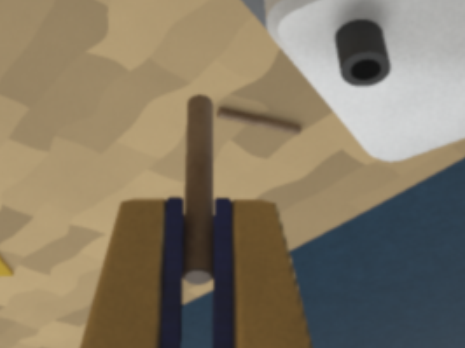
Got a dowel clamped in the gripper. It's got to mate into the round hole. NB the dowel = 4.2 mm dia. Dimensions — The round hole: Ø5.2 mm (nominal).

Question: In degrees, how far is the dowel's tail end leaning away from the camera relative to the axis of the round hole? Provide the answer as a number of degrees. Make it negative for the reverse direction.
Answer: -6
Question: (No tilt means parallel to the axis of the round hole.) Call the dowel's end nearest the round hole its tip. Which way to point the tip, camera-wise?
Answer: Toward the camera.
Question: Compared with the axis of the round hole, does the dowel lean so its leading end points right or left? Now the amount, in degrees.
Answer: left, 1°
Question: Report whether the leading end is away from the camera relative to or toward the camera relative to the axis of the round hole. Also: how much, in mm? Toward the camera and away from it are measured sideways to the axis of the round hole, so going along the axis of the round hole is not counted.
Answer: away, 1.5 mm
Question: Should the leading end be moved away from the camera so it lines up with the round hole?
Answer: no
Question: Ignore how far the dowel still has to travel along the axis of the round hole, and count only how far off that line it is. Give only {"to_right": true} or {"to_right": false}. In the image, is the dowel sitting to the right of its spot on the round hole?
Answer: {"to_right": false}
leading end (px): (200, 102)
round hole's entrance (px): (365, 69)
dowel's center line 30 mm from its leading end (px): (198, 255)
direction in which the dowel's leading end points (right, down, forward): [0.03, -0.78, 0.62]
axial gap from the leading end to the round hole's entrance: 2.8 mm
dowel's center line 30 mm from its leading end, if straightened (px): (198, 267)
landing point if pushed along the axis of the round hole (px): (200, 90)
